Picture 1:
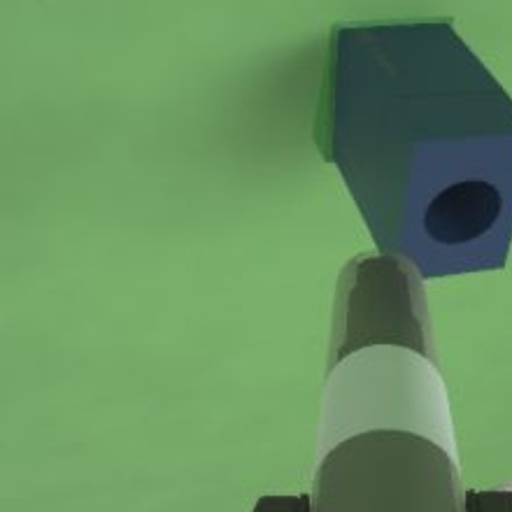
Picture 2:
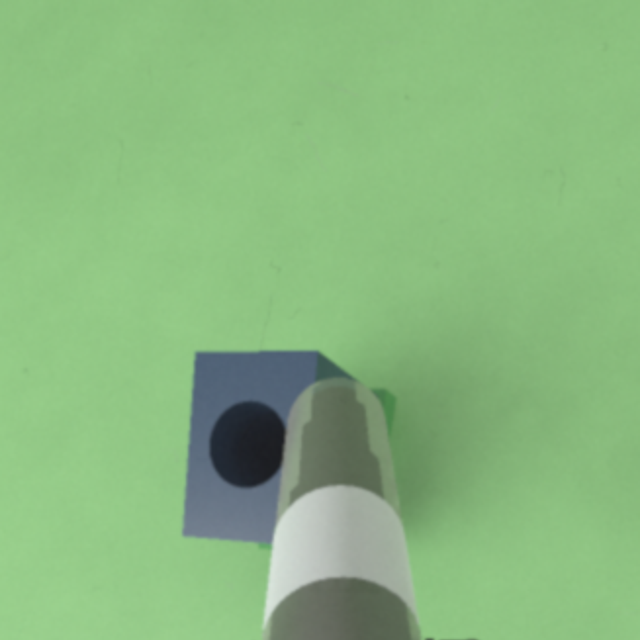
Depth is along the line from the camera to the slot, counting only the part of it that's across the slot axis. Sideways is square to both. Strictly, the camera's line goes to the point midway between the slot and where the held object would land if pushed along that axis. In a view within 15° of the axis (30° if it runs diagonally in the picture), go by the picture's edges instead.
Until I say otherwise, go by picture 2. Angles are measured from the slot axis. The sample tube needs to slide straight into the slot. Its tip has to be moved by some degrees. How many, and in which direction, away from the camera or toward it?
27 degrees, toward the camera.
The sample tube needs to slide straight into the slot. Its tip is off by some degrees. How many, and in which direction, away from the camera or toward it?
27 degrees, away from the camera.
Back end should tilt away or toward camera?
away
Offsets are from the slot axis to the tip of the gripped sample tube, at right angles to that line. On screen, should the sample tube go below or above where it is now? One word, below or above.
below
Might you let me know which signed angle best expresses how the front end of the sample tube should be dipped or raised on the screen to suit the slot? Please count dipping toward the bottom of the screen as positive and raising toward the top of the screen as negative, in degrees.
+19°
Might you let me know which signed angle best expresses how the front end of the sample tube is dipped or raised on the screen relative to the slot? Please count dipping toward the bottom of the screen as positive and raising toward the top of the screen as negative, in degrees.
-19°
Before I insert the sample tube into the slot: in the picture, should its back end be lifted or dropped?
Lifted
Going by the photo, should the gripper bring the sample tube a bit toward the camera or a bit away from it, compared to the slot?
A bit away from the camera, 28 mm.
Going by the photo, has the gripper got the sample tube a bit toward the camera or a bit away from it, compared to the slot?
A bit toward the camera, 28 mm.
